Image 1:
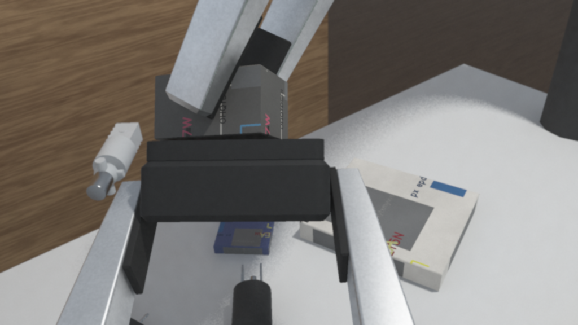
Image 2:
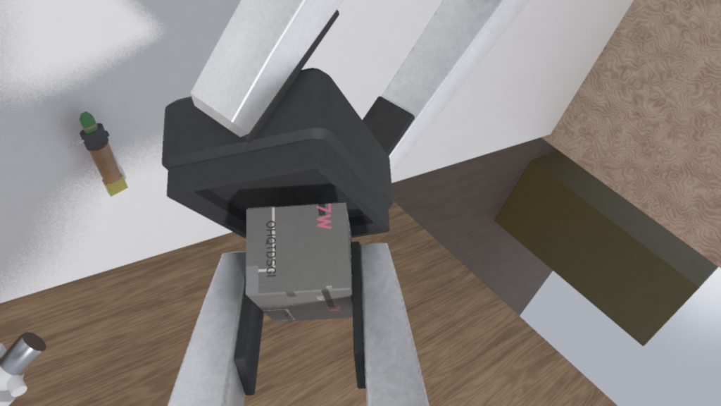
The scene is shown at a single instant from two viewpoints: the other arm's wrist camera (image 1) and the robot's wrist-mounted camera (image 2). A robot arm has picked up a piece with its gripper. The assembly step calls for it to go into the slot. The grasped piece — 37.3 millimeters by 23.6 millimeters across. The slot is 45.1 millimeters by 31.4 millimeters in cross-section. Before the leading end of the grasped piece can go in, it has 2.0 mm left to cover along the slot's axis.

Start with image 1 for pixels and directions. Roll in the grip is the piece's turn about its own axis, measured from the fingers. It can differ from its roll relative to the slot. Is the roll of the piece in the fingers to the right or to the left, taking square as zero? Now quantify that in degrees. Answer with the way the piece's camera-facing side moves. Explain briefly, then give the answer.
Across its leading end, its midline runs from [175, 143] to [274, 138]
Square in the fingers, that would run from [175, 143] to [274, 138]
So it's rolled about 0°
So: 0°
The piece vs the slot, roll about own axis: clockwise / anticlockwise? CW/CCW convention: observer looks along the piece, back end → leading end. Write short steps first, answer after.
Across its leading end, its midline runs from [175, 143] to [274, 138]
Matched to the slot, that would run from [169, 141] to [277, 140]
So it's rolled about 17° clockwise
So: clockwise
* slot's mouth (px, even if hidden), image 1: [243, 147]
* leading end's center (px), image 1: [223, 141]
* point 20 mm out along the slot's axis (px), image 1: [243, 88]
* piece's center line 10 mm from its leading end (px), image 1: [223, 111]
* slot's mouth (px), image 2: [290, 214]
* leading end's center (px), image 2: [305, 228]
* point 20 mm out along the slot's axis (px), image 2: [291, 291]
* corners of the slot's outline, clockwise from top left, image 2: [187, 196], [312, 173], [374, 229], [273, 245]
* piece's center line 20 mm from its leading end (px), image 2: [307, 303]
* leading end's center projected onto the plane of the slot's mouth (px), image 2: [305, 221]
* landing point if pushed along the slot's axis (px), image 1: [223, 147]
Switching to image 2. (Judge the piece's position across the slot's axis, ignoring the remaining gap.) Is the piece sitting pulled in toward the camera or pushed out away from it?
Pushed out away from the camera, 5.4 mm.
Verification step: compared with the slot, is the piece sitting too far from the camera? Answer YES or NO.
YES
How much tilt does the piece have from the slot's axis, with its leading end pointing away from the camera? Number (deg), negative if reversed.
0
